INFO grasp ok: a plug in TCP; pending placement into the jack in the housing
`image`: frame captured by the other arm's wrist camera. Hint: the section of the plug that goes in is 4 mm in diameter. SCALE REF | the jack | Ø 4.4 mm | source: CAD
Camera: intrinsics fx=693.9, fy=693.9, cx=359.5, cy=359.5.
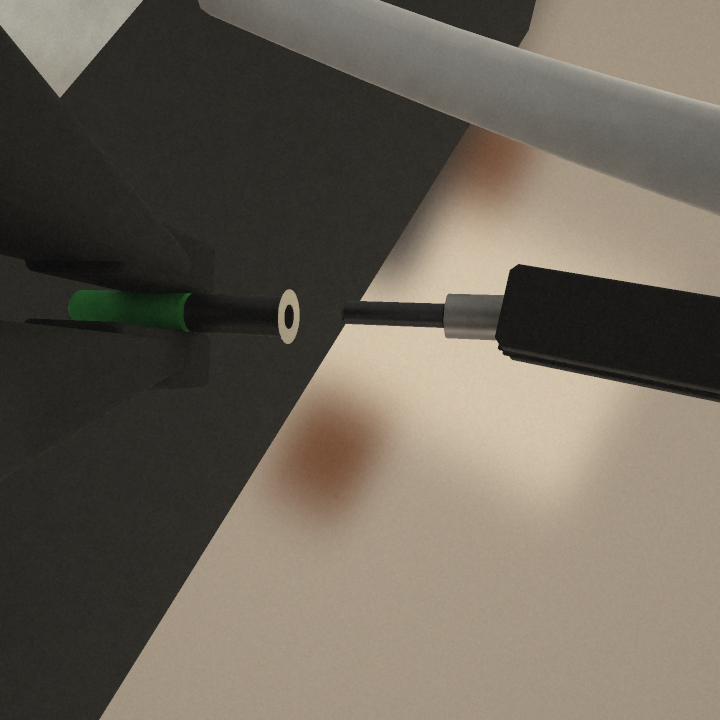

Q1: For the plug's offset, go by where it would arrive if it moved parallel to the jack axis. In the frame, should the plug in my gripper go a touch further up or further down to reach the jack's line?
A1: down
